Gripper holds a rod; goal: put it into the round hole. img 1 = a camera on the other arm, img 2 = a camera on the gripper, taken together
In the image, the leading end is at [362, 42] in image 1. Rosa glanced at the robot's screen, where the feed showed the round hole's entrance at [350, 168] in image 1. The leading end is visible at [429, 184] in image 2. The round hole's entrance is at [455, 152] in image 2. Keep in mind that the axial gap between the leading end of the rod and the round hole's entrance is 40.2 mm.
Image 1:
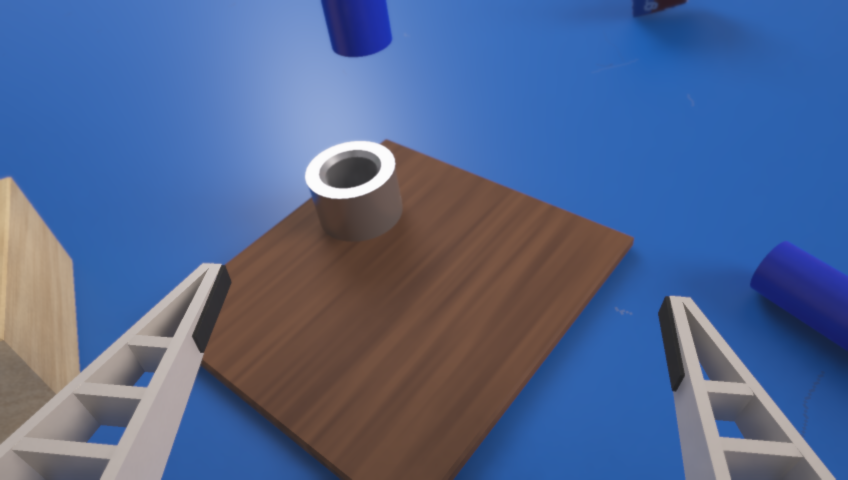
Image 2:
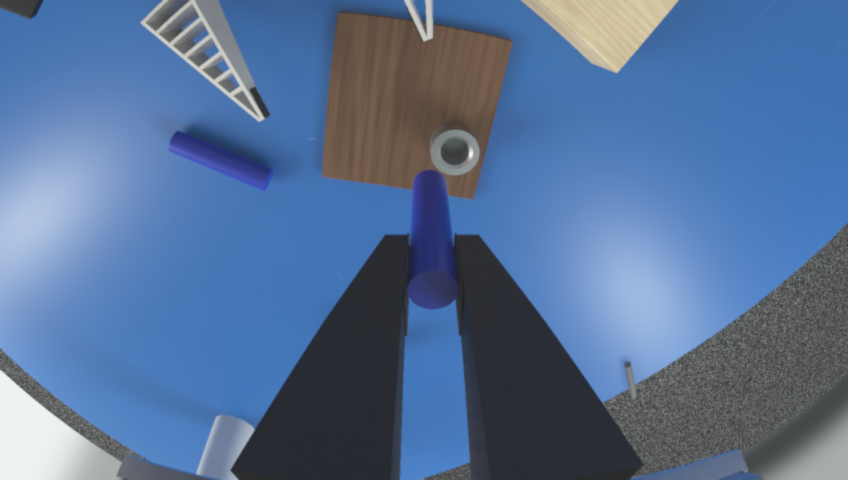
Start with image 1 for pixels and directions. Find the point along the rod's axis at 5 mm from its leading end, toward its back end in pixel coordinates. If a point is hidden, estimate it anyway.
[357, 20]

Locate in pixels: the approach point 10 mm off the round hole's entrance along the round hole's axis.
[342, 138]

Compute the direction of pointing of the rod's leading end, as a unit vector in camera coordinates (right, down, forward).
[0.11, 0.71, 0.69]

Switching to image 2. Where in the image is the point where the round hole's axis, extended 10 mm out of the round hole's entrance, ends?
[456, 160]

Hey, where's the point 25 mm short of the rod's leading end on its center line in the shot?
[430, 214]

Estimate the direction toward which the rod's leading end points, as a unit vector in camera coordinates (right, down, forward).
[0.00, -0.55, 0.83]

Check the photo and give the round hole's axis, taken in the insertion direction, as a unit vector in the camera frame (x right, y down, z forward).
[0.00, -0.55, 0.83]

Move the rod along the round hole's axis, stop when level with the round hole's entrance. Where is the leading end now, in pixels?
[428, 151]

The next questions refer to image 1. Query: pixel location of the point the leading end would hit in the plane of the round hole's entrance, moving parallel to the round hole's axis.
[389, 180]

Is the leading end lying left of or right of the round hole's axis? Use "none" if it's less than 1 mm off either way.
Right

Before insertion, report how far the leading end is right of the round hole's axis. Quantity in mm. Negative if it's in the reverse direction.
9.8

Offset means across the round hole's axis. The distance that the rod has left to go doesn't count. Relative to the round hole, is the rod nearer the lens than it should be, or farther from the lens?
Nearer

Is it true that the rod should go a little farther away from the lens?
Yes
